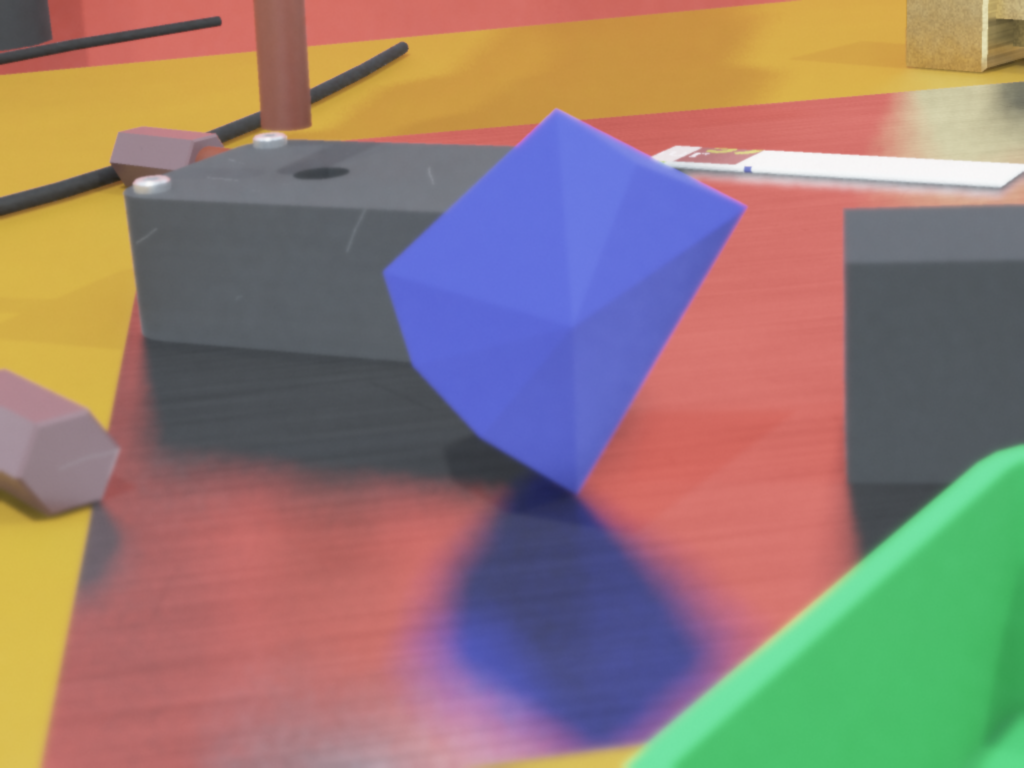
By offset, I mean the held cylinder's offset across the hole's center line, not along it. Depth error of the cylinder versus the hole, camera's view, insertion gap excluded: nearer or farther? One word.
farther

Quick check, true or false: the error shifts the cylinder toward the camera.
False

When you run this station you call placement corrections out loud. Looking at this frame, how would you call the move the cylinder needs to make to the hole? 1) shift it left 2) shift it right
2

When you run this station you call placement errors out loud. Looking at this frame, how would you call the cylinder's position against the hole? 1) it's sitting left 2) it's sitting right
1

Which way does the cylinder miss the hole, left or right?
left

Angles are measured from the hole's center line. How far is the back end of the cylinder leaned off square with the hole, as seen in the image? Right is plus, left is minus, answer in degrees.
2.2°

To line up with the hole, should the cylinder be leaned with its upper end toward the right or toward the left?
Its upper end should be leaned toward the left.
